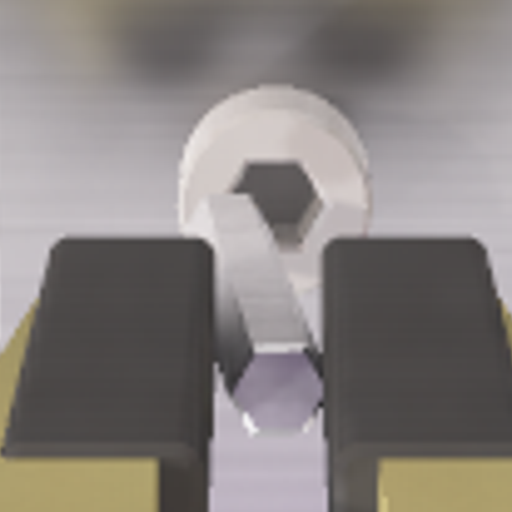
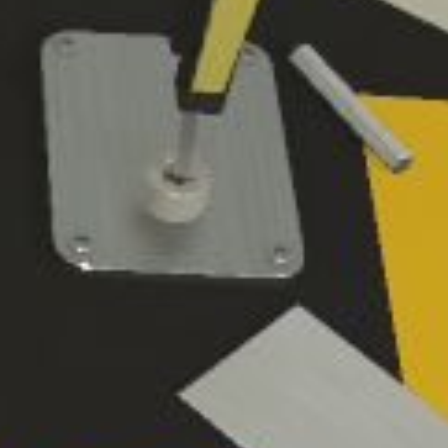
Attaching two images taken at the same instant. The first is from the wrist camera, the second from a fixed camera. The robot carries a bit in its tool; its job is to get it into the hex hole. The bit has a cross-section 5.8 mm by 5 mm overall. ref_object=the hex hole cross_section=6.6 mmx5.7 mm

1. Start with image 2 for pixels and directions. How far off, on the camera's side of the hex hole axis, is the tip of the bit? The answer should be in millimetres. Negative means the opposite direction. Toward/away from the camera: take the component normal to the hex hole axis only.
+3
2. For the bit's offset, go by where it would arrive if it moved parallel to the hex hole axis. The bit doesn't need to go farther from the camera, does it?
Yes, it does.
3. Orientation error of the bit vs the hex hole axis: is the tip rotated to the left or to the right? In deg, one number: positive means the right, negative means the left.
+2
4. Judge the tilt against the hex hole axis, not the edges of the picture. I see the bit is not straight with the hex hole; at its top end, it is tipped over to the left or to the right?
It is tipped to the left.
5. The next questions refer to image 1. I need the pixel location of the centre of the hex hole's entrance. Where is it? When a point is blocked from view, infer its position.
(275, 206)
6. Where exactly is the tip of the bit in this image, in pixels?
(226, 230)
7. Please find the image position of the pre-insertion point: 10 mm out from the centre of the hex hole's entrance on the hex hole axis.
(275, 244)
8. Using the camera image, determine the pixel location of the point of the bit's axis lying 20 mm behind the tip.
(253, 310)
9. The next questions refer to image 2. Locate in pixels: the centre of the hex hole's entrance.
(177, 171)
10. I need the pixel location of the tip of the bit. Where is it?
(185, 171)
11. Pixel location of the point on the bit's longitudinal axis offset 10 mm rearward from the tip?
(192, 132)
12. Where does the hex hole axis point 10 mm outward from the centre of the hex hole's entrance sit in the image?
(185, 135)
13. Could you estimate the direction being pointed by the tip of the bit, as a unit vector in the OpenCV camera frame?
[-0.03, 0.81, 0.59]
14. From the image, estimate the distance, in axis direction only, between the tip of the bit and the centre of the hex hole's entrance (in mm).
3 mm
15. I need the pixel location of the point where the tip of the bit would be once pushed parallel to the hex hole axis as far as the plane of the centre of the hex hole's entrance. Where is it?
(183, 183)
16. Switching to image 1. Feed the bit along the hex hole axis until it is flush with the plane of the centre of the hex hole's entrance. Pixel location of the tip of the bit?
(227, 217)
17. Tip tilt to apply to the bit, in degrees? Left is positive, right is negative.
-5°
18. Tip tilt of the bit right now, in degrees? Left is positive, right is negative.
+5°
